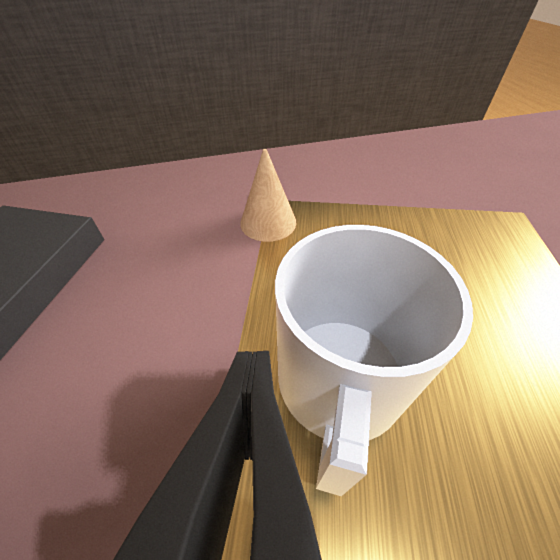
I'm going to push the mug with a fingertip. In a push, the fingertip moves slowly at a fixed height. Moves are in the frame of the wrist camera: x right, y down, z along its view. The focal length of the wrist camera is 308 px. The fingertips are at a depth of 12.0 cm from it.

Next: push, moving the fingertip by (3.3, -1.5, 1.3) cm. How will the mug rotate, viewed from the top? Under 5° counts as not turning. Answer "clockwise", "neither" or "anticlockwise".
neither

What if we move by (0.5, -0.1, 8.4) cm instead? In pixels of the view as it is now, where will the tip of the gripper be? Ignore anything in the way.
(271, 336)

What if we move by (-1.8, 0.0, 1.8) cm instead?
(217, 366)

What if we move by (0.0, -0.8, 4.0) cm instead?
(260, 339)

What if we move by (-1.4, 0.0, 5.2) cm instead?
(236, 349)

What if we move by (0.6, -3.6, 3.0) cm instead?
(271, 285)

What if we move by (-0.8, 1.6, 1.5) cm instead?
(238, 405)

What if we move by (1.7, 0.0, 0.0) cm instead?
(297, 378)

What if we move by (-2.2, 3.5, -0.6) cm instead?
(193, 477)
